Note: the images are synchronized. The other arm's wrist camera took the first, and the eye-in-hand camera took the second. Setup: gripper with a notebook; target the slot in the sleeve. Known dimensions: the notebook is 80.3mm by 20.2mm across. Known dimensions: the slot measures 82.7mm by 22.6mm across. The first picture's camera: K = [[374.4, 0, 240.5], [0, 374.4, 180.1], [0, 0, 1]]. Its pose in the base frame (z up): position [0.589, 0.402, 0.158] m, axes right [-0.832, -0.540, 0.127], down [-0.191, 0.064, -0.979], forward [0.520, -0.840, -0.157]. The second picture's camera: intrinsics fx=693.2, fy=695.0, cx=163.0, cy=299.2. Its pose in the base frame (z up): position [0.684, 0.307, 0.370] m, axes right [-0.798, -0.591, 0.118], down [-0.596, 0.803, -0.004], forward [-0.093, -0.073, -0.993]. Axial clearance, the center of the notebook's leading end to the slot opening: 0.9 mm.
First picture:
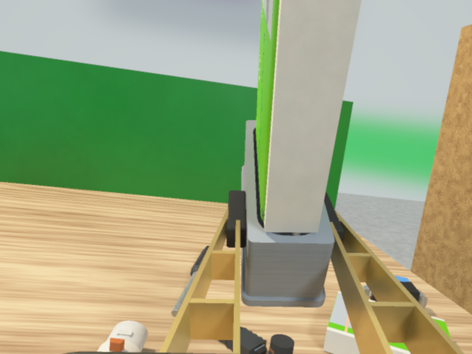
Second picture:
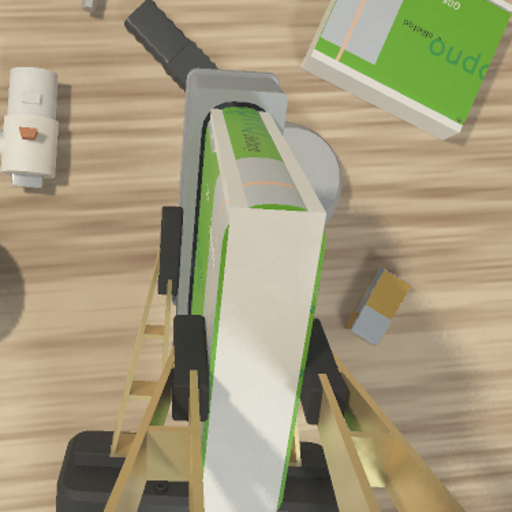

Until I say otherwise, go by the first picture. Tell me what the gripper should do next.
It's lined up and straight, so push it straight in.
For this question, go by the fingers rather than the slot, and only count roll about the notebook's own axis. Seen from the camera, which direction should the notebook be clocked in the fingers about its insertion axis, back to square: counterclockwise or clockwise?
counterclockwise
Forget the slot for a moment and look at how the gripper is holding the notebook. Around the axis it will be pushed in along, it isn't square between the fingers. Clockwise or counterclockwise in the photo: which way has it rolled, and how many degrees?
clockwise, 2 degrees
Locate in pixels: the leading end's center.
[281, 166]
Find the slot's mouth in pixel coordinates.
[280, 168]
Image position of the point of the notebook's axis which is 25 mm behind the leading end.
[286, 113]
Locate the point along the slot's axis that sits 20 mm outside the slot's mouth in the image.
[285, 126]
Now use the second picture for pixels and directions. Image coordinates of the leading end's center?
[228, 228]
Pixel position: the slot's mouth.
[227, 226]
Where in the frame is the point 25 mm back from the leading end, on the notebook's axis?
[233, 257]
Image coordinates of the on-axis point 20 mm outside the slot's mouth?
[231, 249]
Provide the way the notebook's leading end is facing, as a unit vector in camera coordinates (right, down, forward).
[0.02, -0.44, 0.90]
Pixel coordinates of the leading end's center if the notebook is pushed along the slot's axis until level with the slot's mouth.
[227, 227]
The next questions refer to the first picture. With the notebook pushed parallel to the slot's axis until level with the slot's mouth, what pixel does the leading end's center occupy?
[281, 168]
